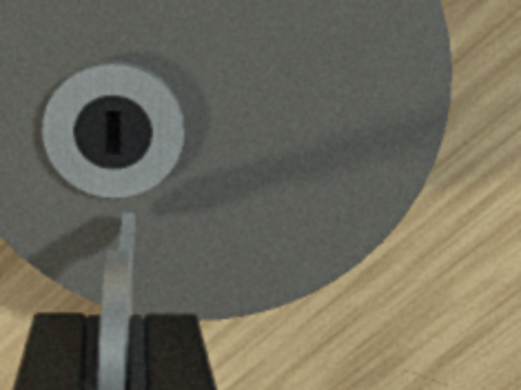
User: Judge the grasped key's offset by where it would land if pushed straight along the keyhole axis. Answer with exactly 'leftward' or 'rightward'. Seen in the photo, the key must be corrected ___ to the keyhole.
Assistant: leftward
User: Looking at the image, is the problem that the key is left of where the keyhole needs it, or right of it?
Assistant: It's right of it.
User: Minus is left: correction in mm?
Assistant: -4.4 mm
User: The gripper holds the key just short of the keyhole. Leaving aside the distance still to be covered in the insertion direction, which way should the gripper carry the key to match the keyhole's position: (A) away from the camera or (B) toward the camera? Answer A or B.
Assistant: B
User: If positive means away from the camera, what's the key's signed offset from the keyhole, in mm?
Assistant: +15.3 mm
